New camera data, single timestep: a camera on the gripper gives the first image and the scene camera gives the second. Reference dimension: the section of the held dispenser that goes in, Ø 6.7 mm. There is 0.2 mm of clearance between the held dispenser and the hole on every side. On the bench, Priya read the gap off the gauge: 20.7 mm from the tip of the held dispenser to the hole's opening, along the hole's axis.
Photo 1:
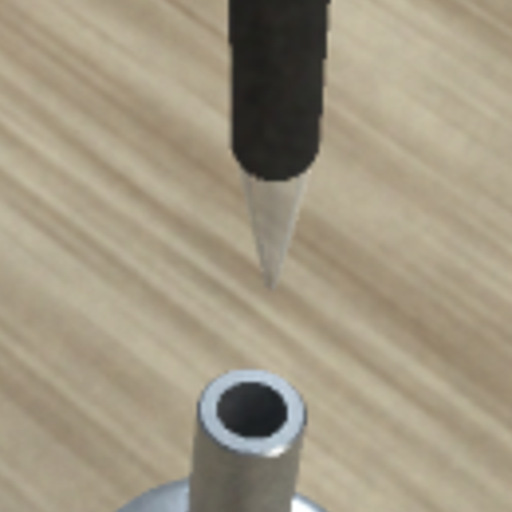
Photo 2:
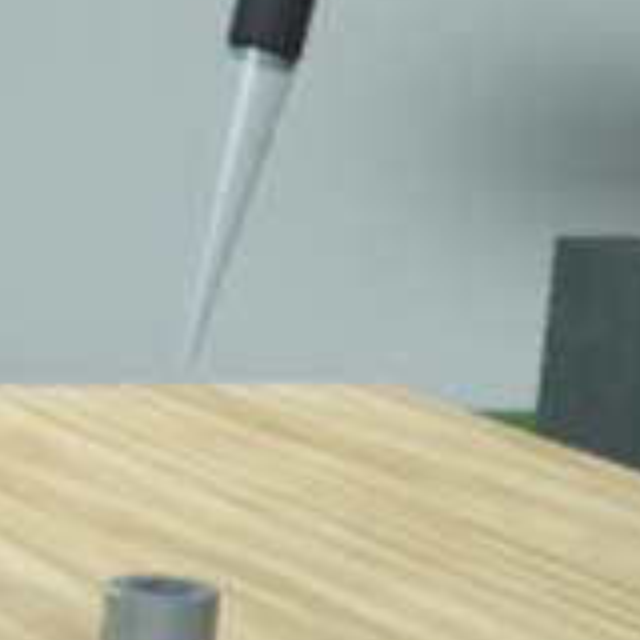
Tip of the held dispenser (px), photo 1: [270, 282]
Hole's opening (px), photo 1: [252, 410]
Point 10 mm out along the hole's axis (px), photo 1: [260, 347]
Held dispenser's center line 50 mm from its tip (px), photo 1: [278, 30]
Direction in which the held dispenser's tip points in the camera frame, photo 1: [0.00, 0.43, 0.90]
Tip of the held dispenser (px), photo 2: [182, 369]
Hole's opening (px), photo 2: [162, 586]
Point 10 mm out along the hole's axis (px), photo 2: [171, 483]
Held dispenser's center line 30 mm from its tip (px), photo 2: [261, 59]
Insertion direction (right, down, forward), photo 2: [-0.10, 0.96, 0.25]
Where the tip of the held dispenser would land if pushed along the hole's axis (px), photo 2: [164, 584]
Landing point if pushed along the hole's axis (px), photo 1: [253, 416]
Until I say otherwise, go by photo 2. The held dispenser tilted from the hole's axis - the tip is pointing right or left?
Left
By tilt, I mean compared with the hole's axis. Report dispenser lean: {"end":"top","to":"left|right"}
{"end":"top","to":"right"}
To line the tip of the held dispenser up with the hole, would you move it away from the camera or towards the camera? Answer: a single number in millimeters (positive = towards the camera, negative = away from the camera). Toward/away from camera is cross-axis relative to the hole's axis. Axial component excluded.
1
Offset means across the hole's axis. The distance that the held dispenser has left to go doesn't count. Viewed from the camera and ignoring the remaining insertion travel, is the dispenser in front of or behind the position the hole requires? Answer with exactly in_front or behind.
behind
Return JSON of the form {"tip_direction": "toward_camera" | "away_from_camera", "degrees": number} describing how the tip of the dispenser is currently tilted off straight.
{"tip_direction": "toward_camera", "degrees": 16}
